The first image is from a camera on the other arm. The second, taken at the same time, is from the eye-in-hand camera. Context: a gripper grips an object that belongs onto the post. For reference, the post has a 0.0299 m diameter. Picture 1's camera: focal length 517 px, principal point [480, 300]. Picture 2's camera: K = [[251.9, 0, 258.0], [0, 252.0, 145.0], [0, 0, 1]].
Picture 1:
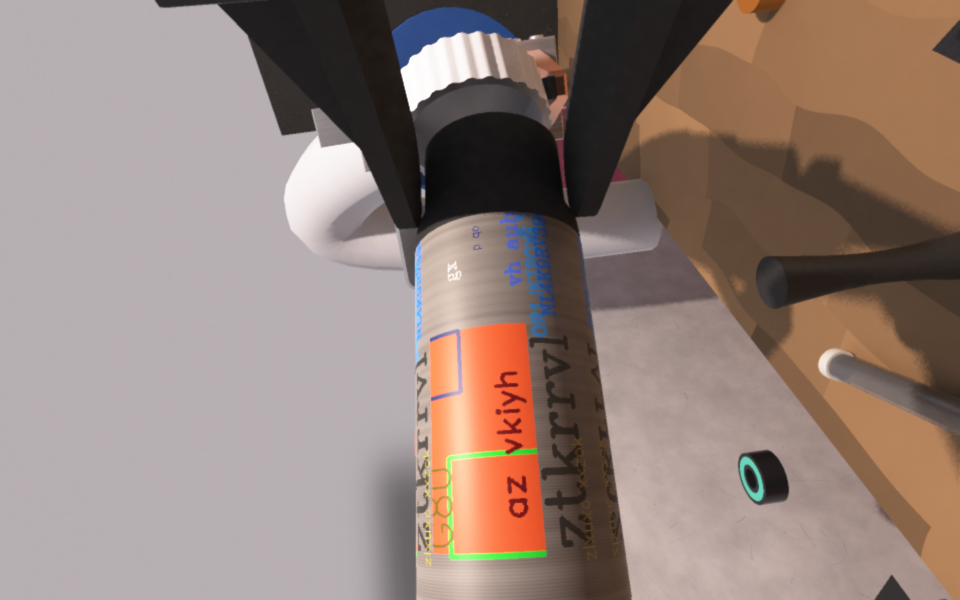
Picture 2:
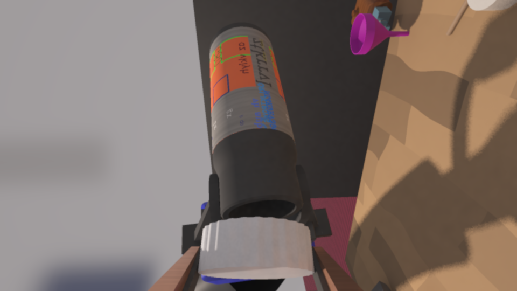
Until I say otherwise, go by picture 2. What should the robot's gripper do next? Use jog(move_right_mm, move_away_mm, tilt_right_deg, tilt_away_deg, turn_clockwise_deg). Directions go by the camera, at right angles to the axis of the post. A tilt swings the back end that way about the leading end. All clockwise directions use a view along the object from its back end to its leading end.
jog(3.0, 1.3, 7, 0, 0)
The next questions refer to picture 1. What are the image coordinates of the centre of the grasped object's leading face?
[476, 136]
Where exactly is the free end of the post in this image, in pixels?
[490, 157]
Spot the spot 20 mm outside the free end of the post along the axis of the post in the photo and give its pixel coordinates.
[485, 88]
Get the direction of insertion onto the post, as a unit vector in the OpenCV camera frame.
[0.05, 0.92, -0.38]
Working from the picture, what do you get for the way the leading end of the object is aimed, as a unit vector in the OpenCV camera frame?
[0.17, 0.91, -0.37]
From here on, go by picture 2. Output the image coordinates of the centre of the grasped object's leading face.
[256, 232]
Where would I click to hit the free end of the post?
[262, 212]
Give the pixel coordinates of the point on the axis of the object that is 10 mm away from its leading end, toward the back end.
[256, 264]
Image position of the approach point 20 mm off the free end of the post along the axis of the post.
[270, 274]
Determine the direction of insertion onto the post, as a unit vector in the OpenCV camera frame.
[-0.12, -0.83, 0.54]
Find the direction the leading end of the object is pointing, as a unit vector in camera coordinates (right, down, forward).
[0.00, -0.84, 0.54]
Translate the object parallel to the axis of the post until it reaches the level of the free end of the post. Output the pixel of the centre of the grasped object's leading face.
[254, 212]
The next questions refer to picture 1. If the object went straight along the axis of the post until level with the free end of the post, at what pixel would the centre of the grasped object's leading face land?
[477, 161]
